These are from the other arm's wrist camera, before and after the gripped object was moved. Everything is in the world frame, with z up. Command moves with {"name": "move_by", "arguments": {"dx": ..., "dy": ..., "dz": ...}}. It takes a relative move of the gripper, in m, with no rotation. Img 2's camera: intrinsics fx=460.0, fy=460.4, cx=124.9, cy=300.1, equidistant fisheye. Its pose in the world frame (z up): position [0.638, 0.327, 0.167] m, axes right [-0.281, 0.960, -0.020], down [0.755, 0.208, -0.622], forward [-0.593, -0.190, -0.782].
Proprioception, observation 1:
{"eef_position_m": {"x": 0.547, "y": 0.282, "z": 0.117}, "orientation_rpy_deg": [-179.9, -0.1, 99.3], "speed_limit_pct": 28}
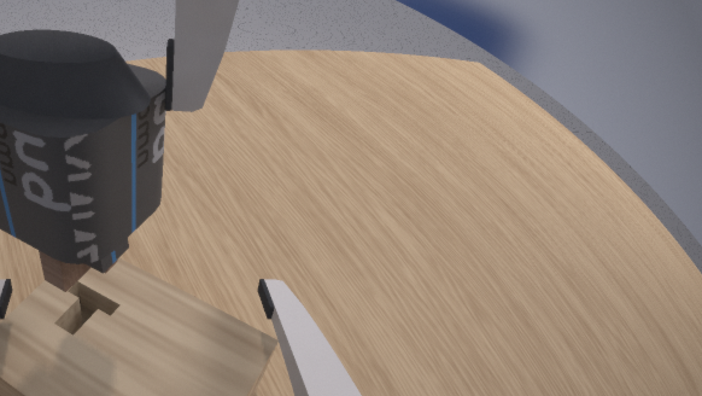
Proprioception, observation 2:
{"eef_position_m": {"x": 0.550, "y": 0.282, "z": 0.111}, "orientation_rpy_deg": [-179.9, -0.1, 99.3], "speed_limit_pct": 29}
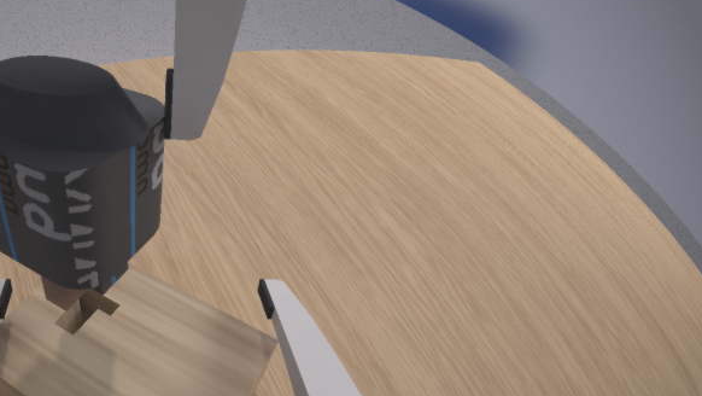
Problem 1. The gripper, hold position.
{"name": "move_by", "arguments": {"dx": 0.000, "dy": 0.000, "dz": 0.000}}
